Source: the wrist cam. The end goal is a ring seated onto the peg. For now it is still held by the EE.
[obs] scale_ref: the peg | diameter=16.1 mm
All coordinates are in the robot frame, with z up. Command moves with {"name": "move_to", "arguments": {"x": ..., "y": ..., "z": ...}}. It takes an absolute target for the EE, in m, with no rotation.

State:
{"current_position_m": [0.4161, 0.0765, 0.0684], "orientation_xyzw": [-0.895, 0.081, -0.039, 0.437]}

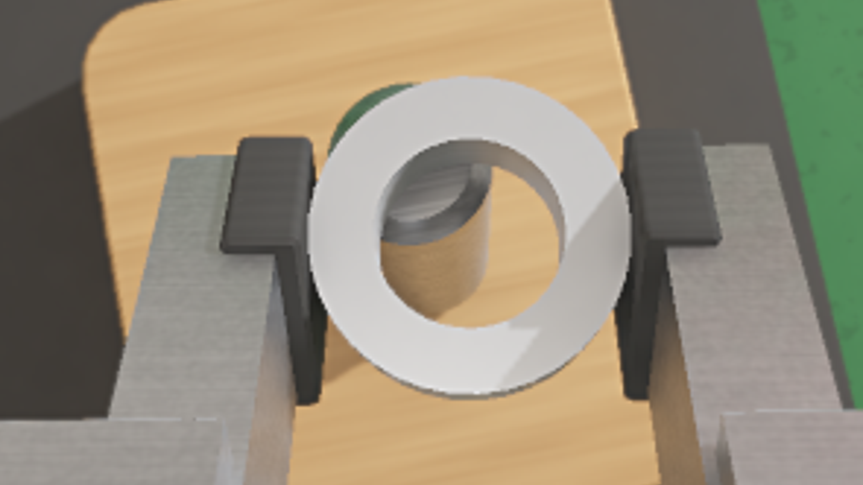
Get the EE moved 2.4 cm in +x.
{"name": "move_to", "arguments": {"x": 0.4401, "y": 0.0765, "z": 0.0684}}
